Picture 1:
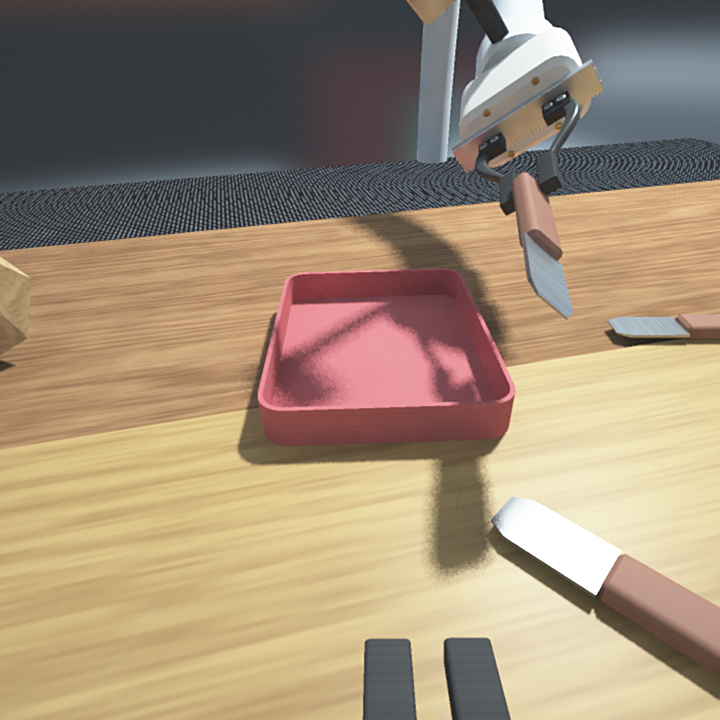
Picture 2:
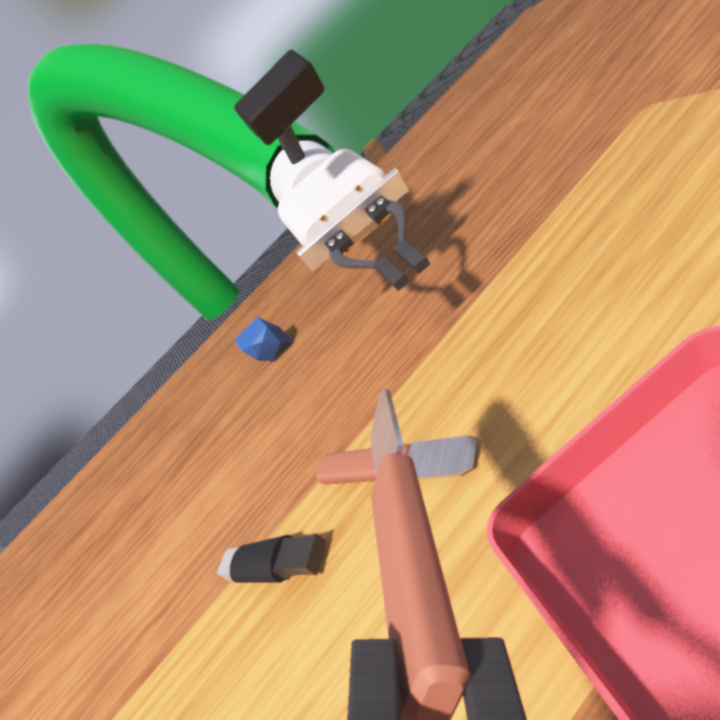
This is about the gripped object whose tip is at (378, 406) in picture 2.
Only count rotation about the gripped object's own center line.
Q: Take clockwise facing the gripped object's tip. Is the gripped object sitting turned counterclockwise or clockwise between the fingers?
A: counterclockwise

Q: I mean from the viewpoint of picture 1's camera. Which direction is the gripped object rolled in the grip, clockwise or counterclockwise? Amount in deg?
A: 15.7° counterclockwise

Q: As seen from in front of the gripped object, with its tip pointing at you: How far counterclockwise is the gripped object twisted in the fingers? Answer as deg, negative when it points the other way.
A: 15.7
